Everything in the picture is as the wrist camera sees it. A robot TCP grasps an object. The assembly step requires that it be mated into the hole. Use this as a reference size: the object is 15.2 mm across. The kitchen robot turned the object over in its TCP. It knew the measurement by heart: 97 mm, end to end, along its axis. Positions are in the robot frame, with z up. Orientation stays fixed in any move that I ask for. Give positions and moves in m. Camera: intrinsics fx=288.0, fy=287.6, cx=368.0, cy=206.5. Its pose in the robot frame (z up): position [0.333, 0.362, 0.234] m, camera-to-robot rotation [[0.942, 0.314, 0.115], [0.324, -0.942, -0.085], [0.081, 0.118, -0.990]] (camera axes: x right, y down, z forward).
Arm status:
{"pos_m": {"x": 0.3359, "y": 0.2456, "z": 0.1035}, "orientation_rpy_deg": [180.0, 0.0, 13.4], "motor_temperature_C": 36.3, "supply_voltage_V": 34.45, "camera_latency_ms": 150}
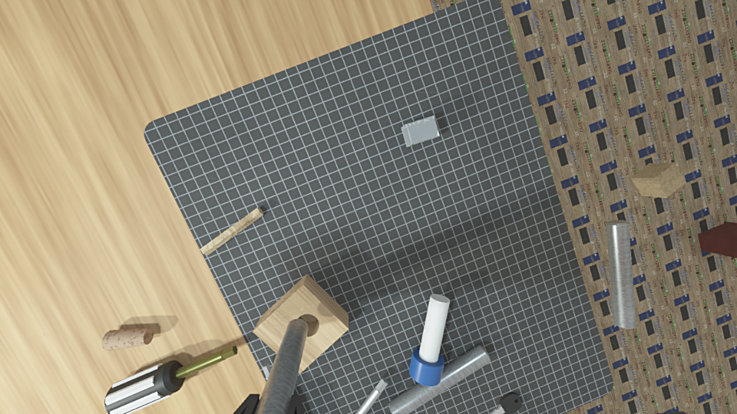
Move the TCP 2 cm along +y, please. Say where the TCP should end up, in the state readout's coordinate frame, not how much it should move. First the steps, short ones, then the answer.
Now at {"x": 0.3359, "y": 0.2456, "z": 0.1035}
Move by {"x": 0.0000, "y": 0.0200, "z": 0.0000}
x: 0.3359 + 0.0000 = 0.3359
y: 0.2456 + 0.0200 = 0.2656
z: 0.1035 + 0.0000 = 0.1035
Answer: {"x": 0.3359, "y": 0.2656, "z": 0.1035}

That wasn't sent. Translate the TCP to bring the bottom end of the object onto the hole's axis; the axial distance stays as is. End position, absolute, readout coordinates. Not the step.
{"x": 0.3422, "y": 0.2430, "z": 0.1035}
